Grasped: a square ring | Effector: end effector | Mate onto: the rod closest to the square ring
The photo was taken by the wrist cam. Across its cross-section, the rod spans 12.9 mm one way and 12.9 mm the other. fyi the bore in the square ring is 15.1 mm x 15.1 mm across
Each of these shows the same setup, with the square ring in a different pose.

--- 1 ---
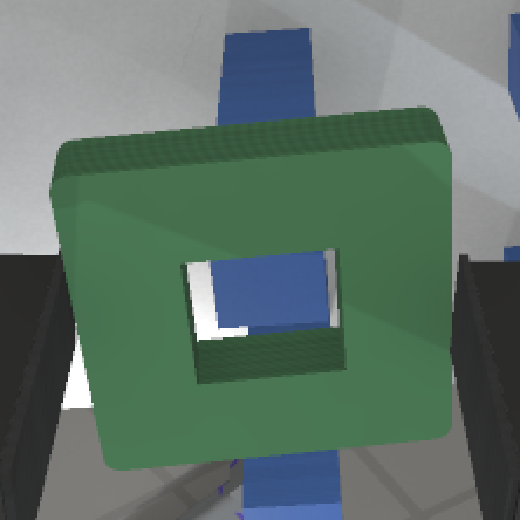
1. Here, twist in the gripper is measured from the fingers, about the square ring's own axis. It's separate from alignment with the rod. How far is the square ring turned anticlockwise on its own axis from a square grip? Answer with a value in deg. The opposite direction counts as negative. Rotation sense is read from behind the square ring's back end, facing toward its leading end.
5
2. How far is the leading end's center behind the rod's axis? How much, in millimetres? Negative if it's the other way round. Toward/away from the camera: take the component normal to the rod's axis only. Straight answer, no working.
-8
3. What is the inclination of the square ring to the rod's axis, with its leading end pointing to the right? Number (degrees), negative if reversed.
-3
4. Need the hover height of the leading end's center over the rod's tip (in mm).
10

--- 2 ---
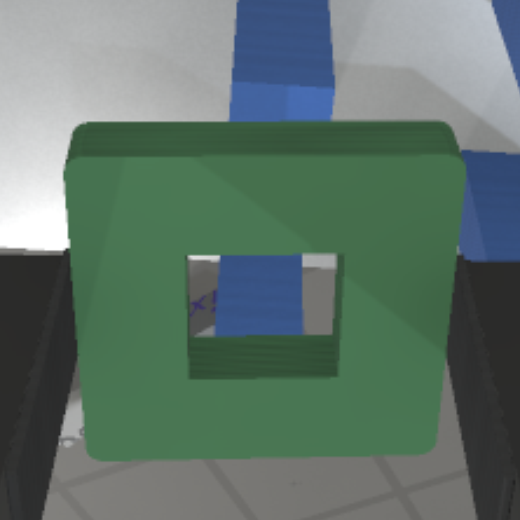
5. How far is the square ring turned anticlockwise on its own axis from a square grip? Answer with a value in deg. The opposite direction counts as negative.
0
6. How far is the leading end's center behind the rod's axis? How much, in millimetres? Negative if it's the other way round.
-2
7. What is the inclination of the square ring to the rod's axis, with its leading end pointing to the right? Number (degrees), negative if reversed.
-3
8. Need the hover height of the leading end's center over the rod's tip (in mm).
32

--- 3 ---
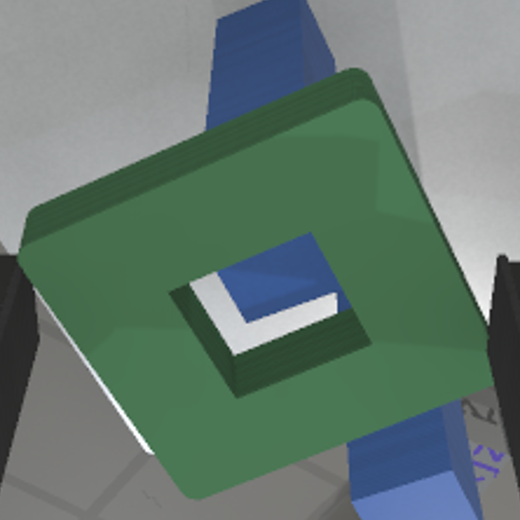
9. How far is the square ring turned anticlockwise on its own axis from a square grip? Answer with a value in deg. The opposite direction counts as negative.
26
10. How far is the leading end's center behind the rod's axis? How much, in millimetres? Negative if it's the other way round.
0
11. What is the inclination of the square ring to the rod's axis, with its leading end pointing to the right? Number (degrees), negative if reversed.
-3
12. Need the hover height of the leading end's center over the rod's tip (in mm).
2

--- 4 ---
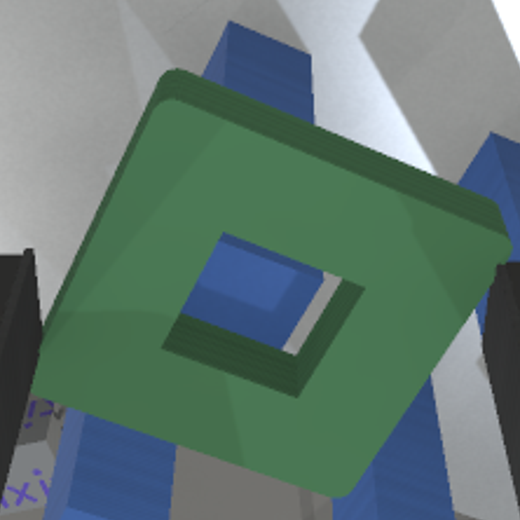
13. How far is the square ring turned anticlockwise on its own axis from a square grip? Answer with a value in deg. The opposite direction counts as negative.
-24
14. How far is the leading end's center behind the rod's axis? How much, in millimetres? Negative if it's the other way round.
-4
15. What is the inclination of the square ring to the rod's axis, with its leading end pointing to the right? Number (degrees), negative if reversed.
0
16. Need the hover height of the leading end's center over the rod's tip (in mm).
1

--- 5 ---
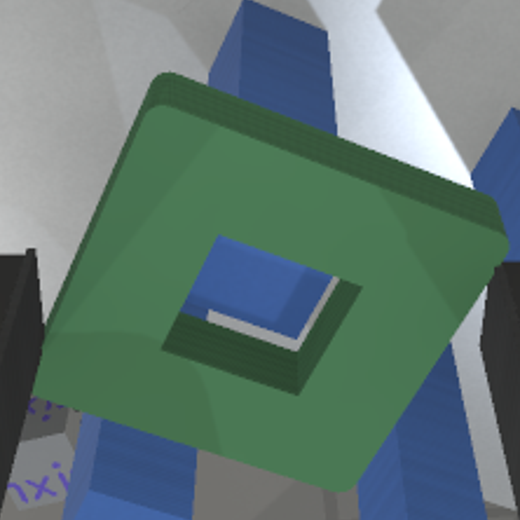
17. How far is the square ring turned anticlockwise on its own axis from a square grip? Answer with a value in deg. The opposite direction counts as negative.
-23
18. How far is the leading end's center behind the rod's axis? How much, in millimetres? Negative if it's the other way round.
0
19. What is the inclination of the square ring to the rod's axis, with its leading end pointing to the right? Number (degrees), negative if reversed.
0
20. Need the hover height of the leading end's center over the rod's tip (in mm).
0

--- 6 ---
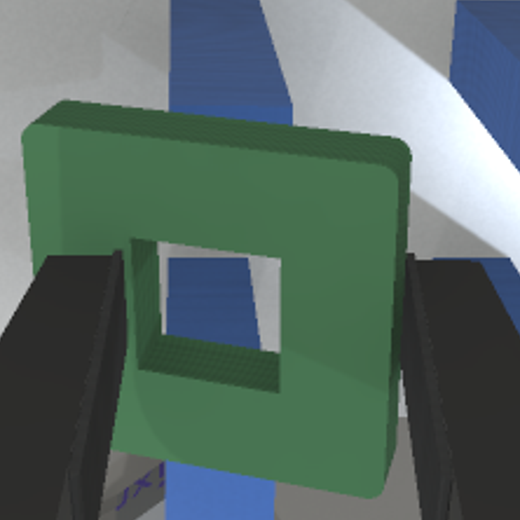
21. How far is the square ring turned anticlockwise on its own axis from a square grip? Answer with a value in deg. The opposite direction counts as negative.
1
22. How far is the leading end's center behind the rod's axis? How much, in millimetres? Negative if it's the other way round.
10
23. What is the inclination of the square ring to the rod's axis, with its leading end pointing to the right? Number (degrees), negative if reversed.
21
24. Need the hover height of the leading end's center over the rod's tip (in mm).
8

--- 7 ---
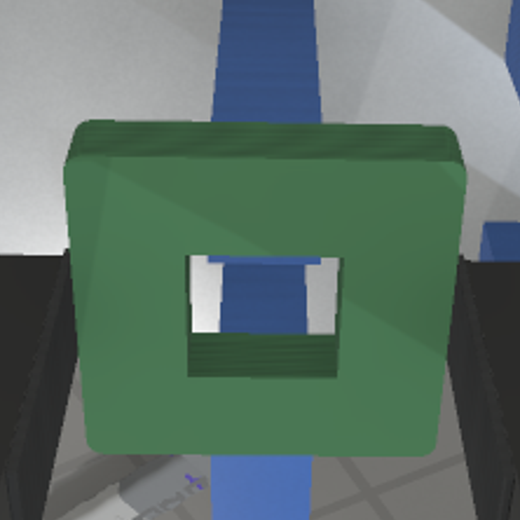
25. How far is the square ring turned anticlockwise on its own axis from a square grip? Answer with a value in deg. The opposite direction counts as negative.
0
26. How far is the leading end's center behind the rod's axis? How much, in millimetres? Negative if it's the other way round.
0
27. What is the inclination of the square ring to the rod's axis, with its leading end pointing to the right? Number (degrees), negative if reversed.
0
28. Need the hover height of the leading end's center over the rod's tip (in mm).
11
